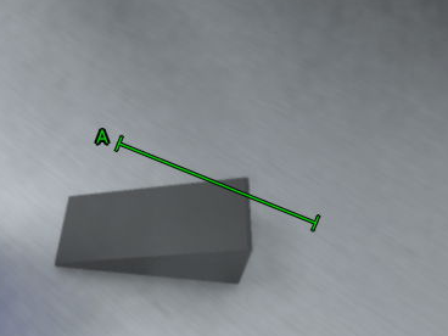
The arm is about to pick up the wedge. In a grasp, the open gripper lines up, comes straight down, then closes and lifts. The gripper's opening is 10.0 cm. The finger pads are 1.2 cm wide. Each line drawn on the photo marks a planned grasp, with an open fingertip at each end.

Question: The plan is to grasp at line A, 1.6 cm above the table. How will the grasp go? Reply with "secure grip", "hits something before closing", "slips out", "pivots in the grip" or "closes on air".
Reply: slips out
